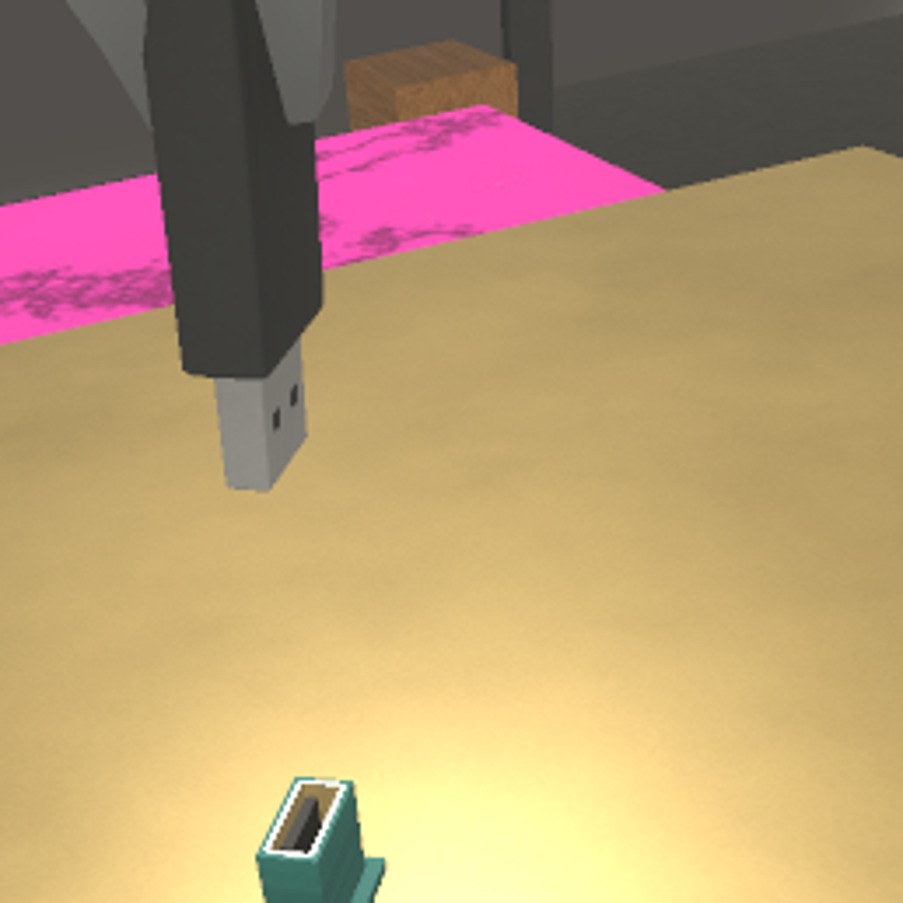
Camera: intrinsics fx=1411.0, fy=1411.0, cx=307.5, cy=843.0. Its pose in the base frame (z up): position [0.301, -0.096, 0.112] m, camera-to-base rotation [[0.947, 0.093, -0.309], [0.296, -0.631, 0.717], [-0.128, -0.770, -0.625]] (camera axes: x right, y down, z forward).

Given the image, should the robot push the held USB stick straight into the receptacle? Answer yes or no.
No. Tilt the held USB stick's upper end 3° left, pivoting on its leading end. Move the held USB stick 2 mm left and 4 mm toward the camera. Then push it straight in.
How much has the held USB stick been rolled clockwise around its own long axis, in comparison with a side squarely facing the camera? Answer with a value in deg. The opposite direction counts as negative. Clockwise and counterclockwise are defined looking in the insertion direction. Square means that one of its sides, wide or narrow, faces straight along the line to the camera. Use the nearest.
21
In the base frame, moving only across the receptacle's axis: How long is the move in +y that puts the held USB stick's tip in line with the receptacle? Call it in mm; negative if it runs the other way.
-5
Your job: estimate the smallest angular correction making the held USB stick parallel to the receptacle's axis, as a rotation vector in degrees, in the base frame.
[0, -4, 0]
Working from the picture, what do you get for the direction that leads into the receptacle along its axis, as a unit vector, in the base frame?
[0.00, 0.00, -1.00]
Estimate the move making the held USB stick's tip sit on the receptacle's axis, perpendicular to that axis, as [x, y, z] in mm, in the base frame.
[-0.2, -4.6, 0.0]
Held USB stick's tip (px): [267, 462]
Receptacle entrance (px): [305, 817]
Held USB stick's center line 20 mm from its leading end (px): [248, 250]
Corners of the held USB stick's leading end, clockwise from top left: [265, 434], [308, 437], [270, 493], [225, 489]
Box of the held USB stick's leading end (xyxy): [225, 434, 308, 493]
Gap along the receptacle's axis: 40 mm
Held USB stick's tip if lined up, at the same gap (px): [250, 484]
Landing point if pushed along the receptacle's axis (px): [319, 793]
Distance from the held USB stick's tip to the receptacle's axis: 5 mm
